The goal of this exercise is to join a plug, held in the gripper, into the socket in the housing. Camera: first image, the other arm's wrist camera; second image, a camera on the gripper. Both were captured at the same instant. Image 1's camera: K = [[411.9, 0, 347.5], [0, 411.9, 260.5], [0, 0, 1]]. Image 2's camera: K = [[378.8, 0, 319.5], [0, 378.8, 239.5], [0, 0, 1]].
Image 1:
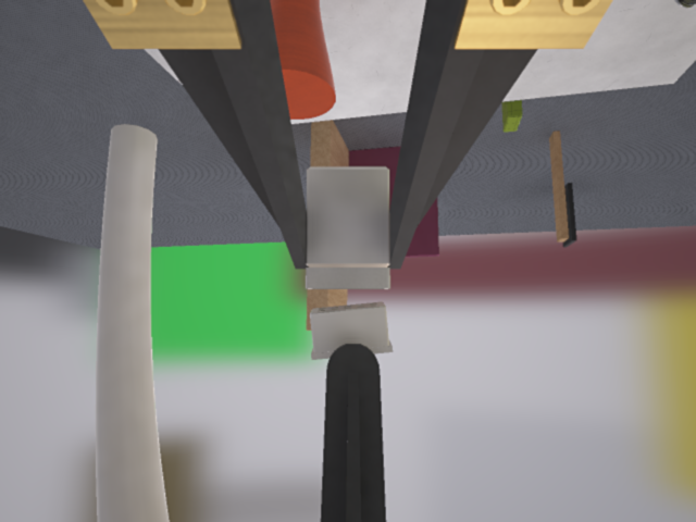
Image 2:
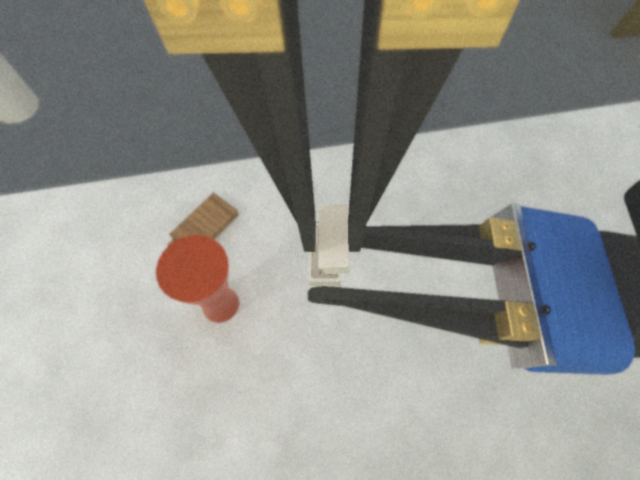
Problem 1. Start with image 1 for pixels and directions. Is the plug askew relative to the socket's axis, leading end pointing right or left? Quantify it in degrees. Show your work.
Leading end at (347, 307)
10 mm back along its center line: (350, 337)
If it were straight, that would be at (347, 338)
The difference has a component of 3.0 px right
At about 3.09 px/mm, that's 3.0 / 3.09 = 1.0 mm
Its tail end leans asin(1.0 / 10) = 6° that way, so its leading end points left
Answer: 6 degrees left

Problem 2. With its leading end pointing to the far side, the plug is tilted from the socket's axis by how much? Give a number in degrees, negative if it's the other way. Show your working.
If it were straight, the plug would be seen about 92° from end-on
It's seen about 98° from end-on
Its tail end leans 98 - 92 = 6° to the far side, so its leading end points to the near side
Answer: -6

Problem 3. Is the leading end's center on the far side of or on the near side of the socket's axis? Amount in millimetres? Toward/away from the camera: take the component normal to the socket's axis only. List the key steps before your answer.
Image 1: leading end at (347, 307), socket at (348, 288)
Image 2: leading end at (336, 245), socket at (324, 251)
Let g be the gap along the axis, d the offset away from image 1's camera, and s the offset to the right in image 1
s ≈ -0.1 mm
In image 1 it looks 5.9 mm out along the axis: 1.0 g + 0.02 d = 5.9
In image 2 it looks 5.1 mm across the axis (right is positive): -1.0 d - 0.05 s = 5.1
Solving: g = 6.0 mm, d = -5.1 mm
Answer: 5.1 mm to the near side
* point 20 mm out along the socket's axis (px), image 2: (323, 232)
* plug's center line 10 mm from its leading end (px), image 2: (334, 238)
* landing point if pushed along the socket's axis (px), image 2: (336, 251)
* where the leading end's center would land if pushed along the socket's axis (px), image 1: (347, 288)

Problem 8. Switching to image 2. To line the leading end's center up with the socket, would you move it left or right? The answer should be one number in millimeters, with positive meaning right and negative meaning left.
-5.1

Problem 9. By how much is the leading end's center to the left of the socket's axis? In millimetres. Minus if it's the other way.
-5.1
